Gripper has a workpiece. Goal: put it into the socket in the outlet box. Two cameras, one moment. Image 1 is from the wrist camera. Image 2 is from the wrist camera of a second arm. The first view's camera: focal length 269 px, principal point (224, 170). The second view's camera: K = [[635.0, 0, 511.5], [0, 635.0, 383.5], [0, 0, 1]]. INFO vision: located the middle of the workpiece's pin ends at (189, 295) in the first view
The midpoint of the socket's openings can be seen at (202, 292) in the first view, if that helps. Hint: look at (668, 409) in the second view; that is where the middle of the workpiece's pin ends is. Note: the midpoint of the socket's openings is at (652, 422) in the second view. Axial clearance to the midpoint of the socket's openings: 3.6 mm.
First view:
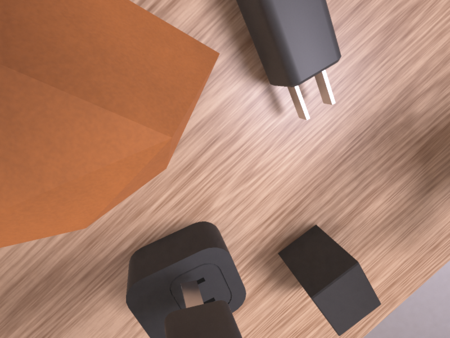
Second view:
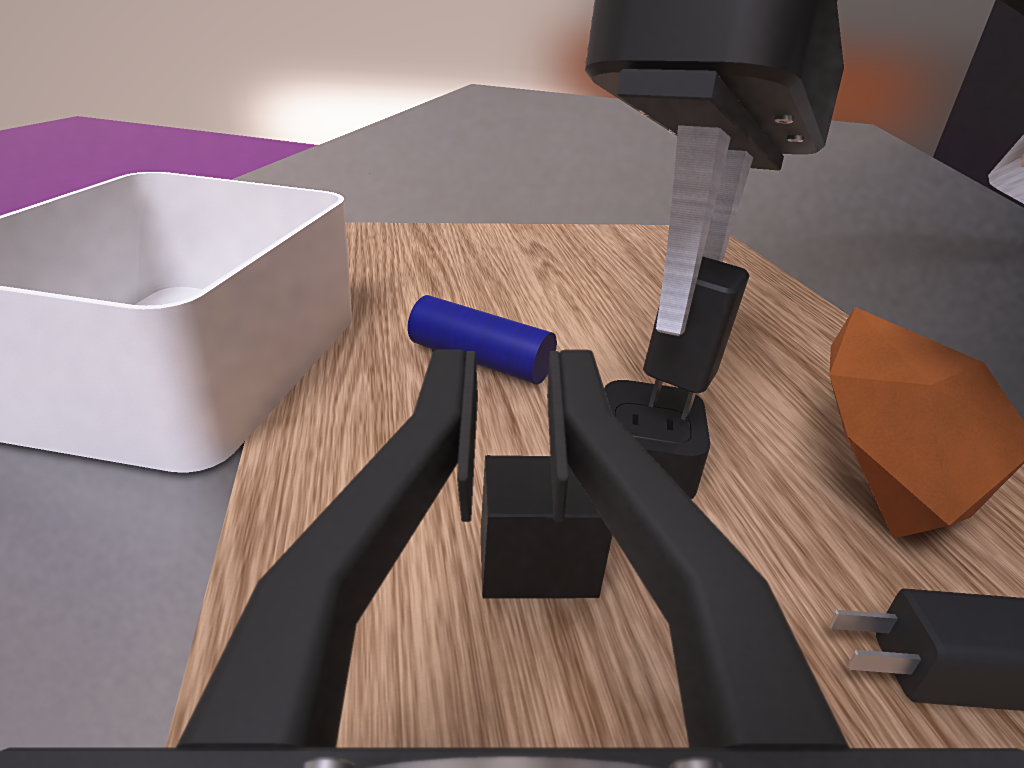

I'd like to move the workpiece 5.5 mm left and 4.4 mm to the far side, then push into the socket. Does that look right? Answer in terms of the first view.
Not yet. That move goes the wrong way. Tilt the workpiece's rear end 2 degrees left and 3 degrees to the far side, pivoting on its leading end. Twist it 20 degrees counterclockwise, as seen from its rear end. Move the workpiece 5.5 mm right and 4.4 mm to the far side. Then slide it straight in.
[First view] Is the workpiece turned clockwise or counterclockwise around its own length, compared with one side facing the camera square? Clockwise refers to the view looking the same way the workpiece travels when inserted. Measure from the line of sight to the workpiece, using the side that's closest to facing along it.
clockwise
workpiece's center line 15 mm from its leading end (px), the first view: (196, 324)
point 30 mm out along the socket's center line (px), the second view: (668, 351)
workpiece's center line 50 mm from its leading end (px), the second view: (704, 289)
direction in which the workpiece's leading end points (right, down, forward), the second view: [-0.10, 0.82, 0.56]
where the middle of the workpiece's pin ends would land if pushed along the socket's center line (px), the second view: (667, 417)
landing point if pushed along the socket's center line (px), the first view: (188, 289)
